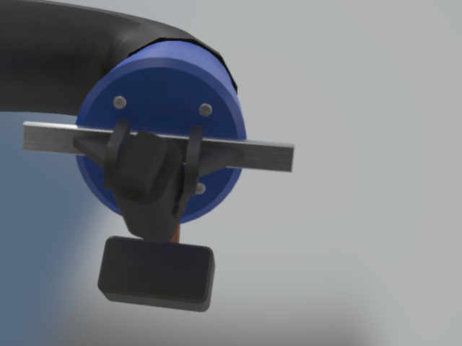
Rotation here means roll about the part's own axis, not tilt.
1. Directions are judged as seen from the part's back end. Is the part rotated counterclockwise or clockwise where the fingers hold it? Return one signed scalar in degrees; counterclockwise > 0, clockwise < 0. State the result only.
17

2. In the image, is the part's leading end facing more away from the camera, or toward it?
Toward

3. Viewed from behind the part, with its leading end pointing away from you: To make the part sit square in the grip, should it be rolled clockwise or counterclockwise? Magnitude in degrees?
Clockwise, 17°
